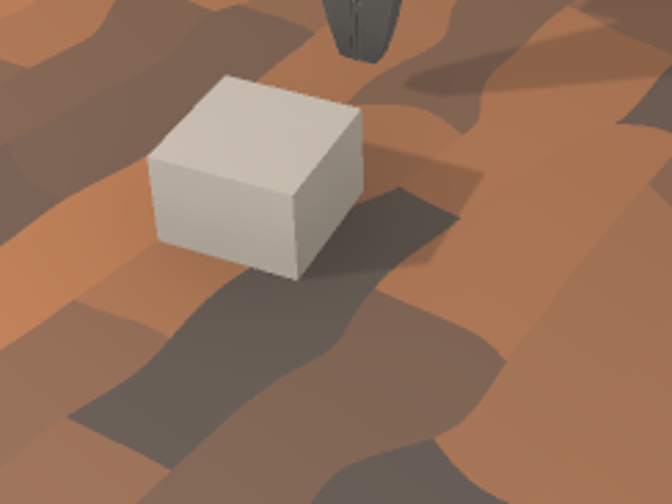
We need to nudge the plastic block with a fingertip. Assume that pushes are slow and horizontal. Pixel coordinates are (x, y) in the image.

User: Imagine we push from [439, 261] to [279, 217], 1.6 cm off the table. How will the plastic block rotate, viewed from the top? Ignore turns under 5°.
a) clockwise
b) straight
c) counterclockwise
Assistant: a
